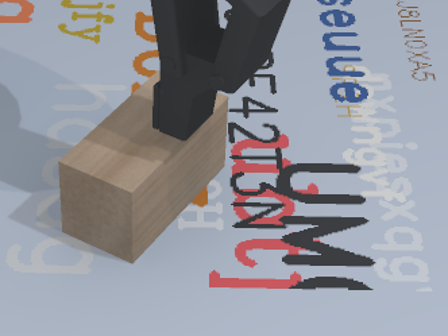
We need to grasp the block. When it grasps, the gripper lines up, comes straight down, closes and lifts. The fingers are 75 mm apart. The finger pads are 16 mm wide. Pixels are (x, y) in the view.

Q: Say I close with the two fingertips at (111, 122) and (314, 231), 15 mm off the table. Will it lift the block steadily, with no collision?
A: Yes.
